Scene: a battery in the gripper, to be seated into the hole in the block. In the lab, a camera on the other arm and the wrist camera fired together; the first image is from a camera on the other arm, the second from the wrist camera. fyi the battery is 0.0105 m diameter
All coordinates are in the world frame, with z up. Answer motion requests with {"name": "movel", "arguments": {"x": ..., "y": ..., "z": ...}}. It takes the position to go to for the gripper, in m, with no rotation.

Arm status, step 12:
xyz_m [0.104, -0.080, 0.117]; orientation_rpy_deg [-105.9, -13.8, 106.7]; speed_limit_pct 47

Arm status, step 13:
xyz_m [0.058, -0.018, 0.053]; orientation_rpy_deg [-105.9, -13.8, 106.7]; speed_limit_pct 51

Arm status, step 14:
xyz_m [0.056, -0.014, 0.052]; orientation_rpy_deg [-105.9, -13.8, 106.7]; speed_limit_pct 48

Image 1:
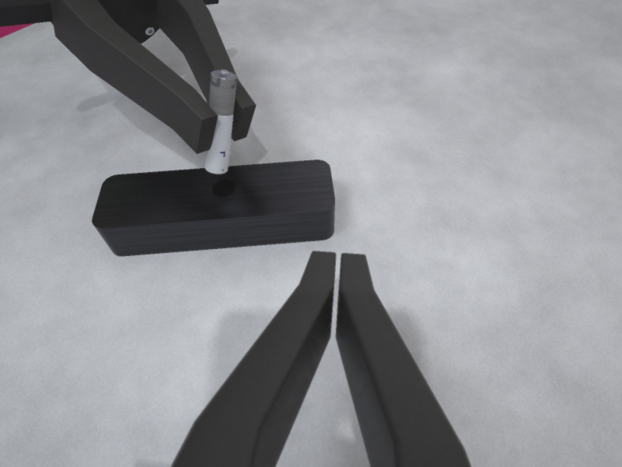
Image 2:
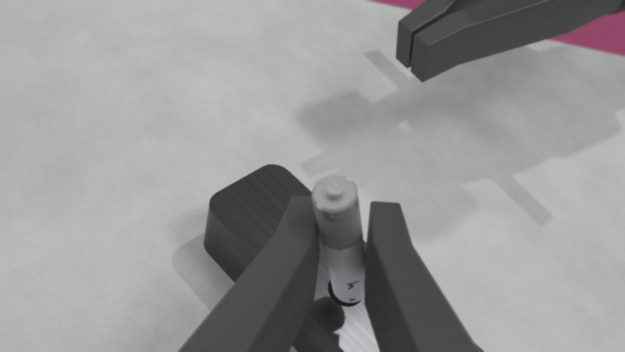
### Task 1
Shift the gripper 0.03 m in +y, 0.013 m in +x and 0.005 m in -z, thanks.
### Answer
{"name": "movel", "arguments": {"x": 0.069, "y": 0.016, "z": 0.047}}
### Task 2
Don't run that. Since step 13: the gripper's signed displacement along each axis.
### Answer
[-0.002, 0.004, -0.001]
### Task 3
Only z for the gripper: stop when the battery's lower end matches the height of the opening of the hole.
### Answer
{"name": "movel", "arguments": {"x": 0.056, "y": -0.014, "z": 0.043}}
